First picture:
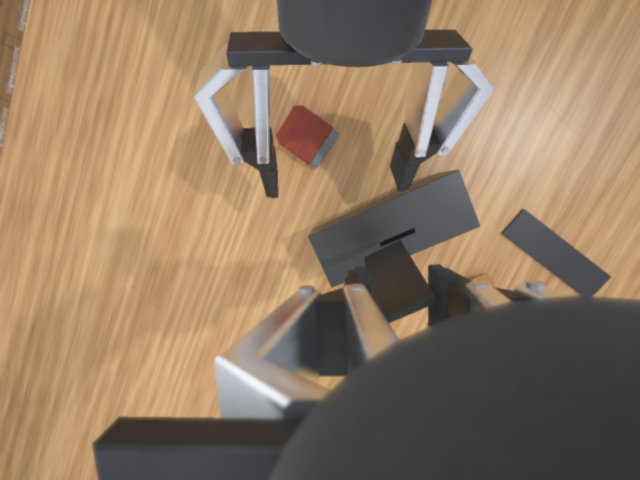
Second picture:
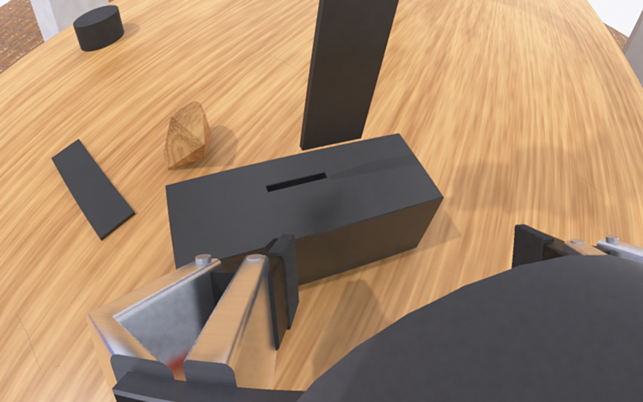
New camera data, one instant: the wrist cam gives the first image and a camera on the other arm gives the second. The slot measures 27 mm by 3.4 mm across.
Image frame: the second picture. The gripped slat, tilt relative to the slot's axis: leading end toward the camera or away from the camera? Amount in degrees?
2° toward
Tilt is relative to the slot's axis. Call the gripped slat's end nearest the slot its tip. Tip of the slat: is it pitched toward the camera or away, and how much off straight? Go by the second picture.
Toward, 2°
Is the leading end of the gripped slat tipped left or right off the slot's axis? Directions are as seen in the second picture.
left
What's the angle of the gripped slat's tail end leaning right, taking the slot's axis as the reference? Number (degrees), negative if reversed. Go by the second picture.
4
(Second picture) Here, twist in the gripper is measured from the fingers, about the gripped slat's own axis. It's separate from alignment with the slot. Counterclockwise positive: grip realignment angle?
-26°
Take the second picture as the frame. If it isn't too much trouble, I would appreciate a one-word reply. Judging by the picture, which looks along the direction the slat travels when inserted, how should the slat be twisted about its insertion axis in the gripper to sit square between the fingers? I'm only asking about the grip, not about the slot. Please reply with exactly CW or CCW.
CW
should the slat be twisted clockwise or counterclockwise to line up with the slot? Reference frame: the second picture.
clockwise
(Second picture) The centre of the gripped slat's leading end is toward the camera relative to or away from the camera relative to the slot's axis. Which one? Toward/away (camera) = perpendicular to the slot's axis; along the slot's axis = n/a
away
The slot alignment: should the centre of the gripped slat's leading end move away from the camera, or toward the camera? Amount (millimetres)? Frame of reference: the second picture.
5.3 mm toward
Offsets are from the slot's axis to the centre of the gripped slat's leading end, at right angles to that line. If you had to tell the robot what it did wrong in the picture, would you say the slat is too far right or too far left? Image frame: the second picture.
I'd say it's too far right.
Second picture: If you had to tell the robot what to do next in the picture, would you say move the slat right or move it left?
I'd say move it left.
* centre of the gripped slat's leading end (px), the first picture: [383, 250]
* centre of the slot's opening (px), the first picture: [397, 237]
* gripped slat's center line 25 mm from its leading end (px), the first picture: [386, 260]
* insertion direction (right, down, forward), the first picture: [0.06, -0.17, 0.98]
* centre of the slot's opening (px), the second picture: [297, 181]
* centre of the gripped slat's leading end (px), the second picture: [331, 142]
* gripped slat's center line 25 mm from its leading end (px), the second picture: [341, 90]
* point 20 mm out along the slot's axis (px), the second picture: [297, 148]
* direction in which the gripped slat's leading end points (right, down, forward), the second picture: [-0.13, 0.63, 0.77]
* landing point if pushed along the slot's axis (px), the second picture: [327, 174]
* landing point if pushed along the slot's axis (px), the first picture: [379, 245]
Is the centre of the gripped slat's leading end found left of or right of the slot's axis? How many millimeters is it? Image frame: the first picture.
12.8 mm left
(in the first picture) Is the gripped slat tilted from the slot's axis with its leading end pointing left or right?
right
